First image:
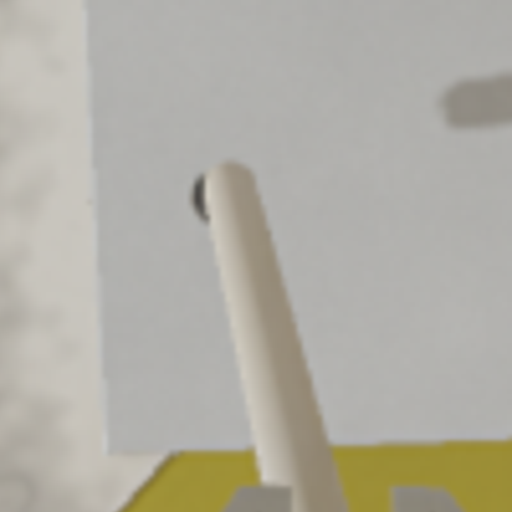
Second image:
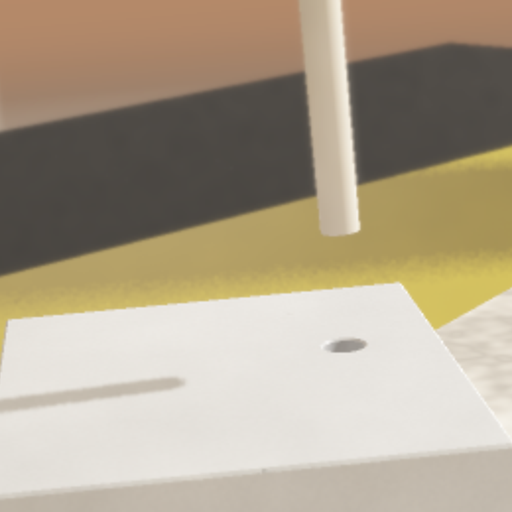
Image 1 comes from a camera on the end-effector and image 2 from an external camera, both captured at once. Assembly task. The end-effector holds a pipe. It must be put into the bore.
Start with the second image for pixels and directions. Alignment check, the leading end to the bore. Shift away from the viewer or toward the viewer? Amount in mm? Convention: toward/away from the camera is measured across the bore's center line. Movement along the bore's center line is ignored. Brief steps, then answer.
The second image: leading end at x=340, y=230, bore at x=343, y=345
The first image: leading end at x=230, y=186, bore at x=221, y=197
Let g be the gap along the axis, d the offset away from the second image's camera, and s the offset to the right in the second image
s ≈ 0.2 mm
In the second image it looks 18.0 mm out along the axis: 0.95 g + 0.32 d = 18.0
In the first image it looks -1.1 mm out along the axis: 0.27 g + 0.95 d - 0.16 s = -1.1
Solving: g = 21.4 mm, d = -7.2 mm
=> away, 7.2 mm
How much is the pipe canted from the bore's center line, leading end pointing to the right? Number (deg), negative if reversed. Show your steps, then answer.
Leading end at x=340, y=230
30 mm back along its center line: x=322, y=36
If it were straight, that would be at x=331, y=35
The difference has a component of 9.1 px to the left
At about 6.68 px/mm, that's 9.1 / 6.68 = 1.4 mm
Its rear end leans asin(1.4 / 30) = 3° that way, so its leading end points to the right
=> 3
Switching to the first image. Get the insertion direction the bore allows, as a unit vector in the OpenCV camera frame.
[-0.03, -0.26, 0.97]
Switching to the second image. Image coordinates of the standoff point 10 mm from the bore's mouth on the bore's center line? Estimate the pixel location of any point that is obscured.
x=341, y=287
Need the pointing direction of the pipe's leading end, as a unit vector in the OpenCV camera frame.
[0.12, 0.91, 0.39]
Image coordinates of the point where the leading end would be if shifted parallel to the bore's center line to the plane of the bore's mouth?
x=345, y=359
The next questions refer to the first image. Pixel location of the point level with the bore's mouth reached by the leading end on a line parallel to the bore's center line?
x=226, y=140
